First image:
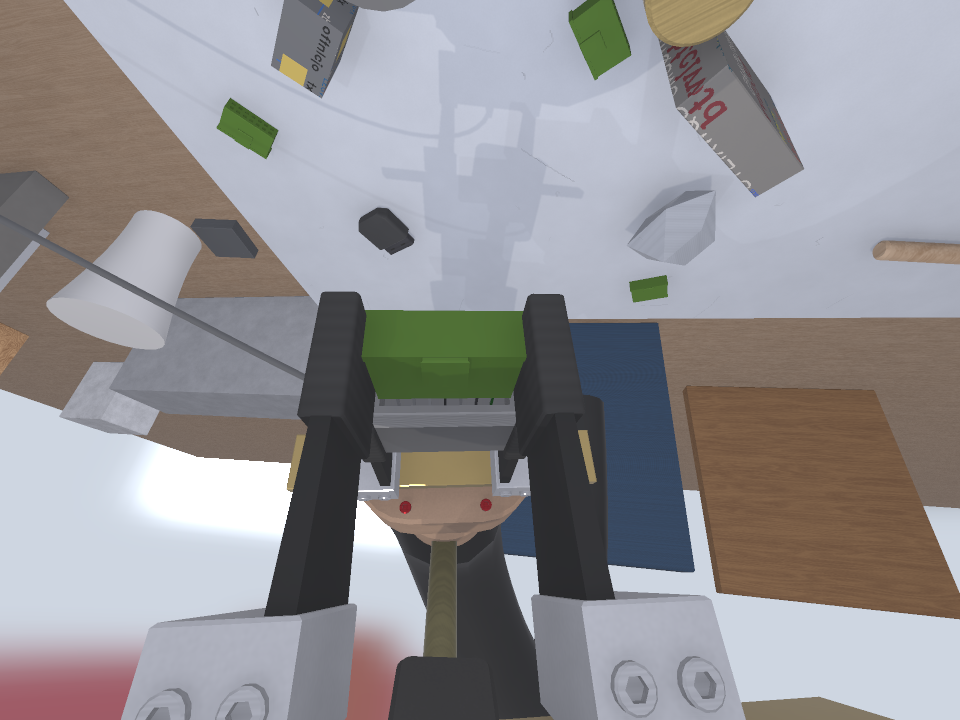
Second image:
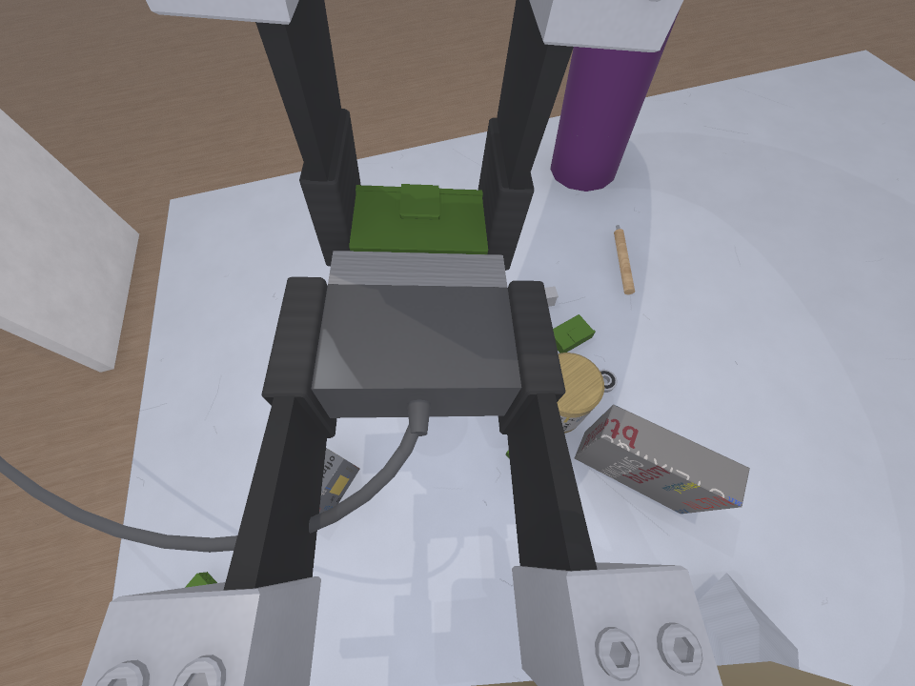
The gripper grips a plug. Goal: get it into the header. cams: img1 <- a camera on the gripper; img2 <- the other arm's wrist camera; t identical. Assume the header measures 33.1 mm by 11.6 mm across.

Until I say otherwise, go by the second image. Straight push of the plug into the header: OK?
Yes. It's lined up and straight, so push it straight in.
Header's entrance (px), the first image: [445, 384]
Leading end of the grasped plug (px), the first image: [445, 379]
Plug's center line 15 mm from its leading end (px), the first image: [445, 348]
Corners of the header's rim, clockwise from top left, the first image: [382, 365], [506, 365], [510, 404], [379, 406]
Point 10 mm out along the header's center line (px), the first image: [445, 366]
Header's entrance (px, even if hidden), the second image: [419, 275]
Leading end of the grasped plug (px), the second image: [419, 264]
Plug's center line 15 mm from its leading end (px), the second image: [420, 221]
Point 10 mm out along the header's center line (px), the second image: [419, 244]
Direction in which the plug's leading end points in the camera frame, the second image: [0.04, 0.87, -0.50]
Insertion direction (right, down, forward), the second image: [0.04, 0.87, -0.50]
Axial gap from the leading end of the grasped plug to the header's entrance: 3 mm
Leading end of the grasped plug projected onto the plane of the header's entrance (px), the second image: [419, 275]
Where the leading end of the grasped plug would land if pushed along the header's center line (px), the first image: [445, 384]
